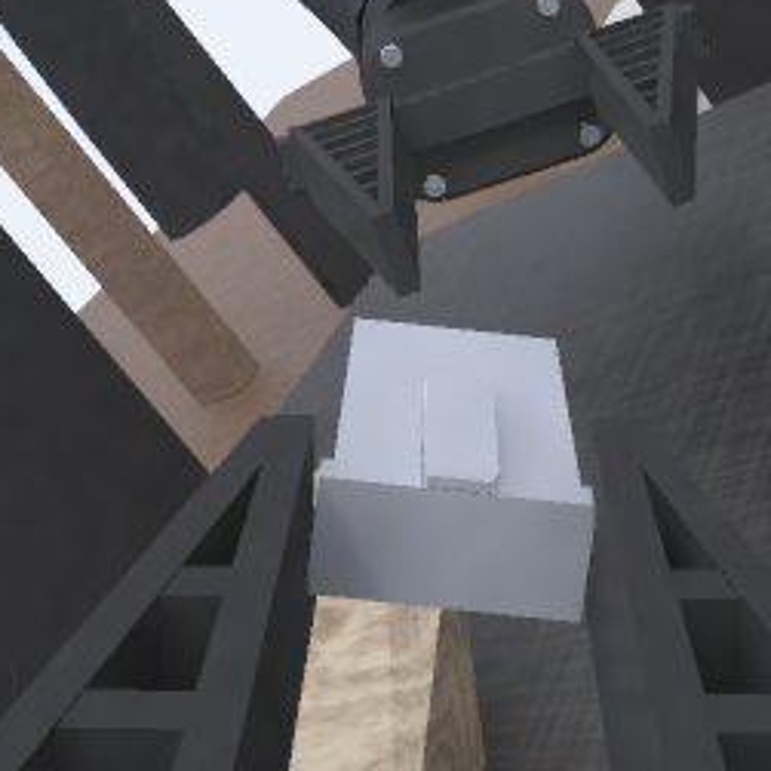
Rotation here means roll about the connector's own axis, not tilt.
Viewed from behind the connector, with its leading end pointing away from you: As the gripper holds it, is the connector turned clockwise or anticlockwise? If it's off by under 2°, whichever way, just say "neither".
clockwise

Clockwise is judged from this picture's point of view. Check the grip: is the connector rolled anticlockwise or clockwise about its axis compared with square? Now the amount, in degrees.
clockwise, 7°

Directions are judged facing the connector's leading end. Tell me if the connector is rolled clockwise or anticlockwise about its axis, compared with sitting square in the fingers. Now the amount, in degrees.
anticlockwise, 7°
